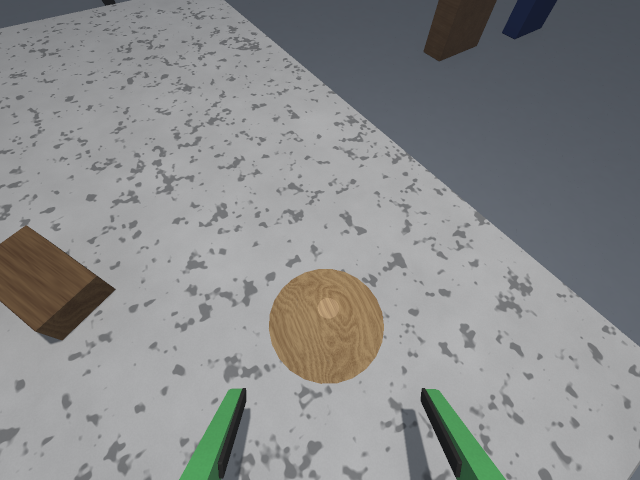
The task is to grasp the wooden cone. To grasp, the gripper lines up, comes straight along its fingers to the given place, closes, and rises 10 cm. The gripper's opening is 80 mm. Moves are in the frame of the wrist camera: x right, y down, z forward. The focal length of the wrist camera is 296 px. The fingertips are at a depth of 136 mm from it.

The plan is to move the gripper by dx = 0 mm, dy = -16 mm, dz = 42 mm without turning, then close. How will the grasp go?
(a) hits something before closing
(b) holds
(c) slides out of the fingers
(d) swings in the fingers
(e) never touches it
c

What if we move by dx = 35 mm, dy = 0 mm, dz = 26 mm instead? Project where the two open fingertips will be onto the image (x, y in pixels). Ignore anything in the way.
(323, 368) and (468, 369)

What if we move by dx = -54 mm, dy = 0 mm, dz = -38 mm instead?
(53, 454) and (298, 454)

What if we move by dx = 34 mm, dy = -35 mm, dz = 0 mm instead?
(321, 316) and (494, 318)

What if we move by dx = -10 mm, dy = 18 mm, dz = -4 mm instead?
(222, 437) and (401, 437)
